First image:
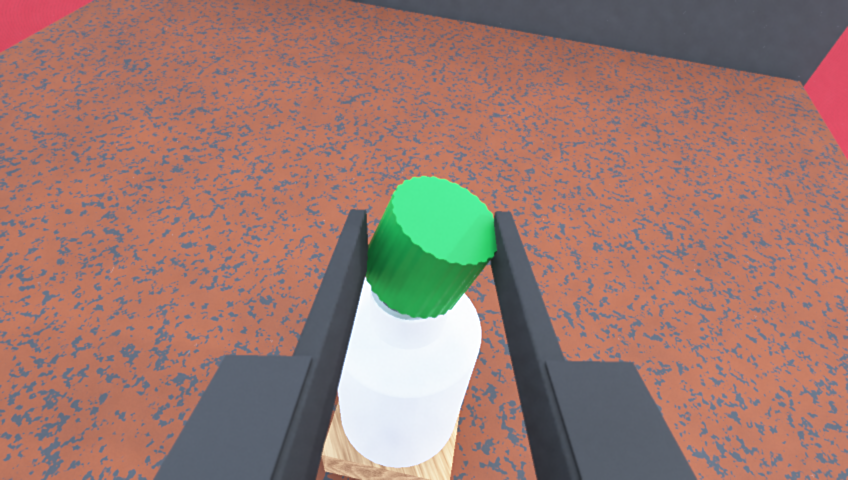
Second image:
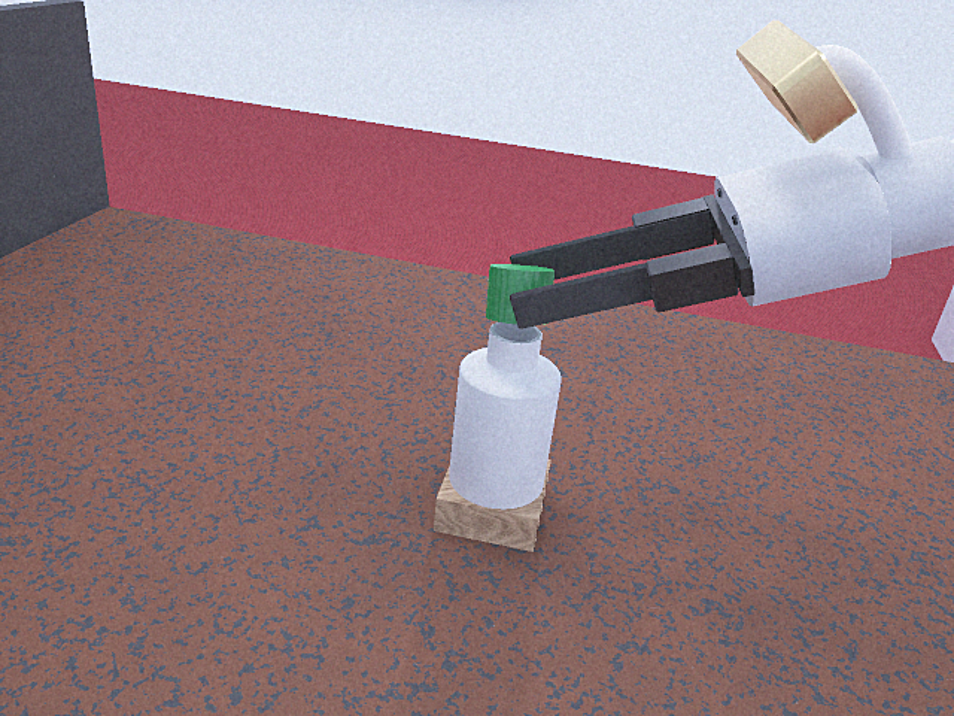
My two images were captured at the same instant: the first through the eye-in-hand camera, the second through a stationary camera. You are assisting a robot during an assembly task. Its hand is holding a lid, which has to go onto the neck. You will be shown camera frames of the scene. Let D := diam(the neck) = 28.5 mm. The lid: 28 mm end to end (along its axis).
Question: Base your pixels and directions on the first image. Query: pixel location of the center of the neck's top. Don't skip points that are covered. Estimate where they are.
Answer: [411, 286]
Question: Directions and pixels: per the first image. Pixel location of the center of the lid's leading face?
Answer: [413, 273]
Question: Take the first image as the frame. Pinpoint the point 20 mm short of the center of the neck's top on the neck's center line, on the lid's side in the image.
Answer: [414, 247]
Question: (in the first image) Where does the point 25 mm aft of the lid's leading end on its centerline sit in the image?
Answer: [443, 224]
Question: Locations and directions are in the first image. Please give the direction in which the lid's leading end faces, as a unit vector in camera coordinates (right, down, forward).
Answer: [-0.38, 0.64, 0.67]
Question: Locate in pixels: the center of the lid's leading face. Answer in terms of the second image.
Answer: [517, 319]
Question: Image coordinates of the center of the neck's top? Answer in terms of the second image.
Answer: [516, 331]
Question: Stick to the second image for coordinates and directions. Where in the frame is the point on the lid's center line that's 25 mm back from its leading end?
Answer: [521, 273]
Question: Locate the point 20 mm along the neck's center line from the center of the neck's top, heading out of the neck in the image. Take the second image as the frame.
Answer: [520, 297]
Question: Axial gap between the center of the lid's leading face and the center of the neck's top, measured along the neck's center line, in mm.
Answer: 7.0 mm
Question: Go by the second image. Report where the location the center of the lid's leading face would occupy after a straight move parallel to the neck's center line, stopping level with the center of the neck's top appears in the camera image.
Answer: [516, 331]
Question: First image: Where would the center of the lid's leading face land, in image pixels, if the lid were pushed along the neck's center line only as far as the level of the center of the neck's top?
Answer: [411, 286]
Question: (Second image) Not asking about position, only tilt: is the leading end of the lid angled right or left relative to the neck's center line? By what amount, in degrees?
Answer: Right, 3°
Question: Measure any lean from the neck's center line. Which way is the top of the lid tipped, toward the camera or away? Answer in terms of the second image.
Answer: away
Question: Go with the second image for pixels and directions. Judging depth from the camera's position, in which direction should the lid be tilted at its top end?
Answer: Toward the camera's position
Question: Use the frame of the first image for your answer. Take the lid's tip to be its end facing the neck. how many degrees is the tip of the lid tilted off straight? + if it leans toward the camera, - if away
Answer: +2°
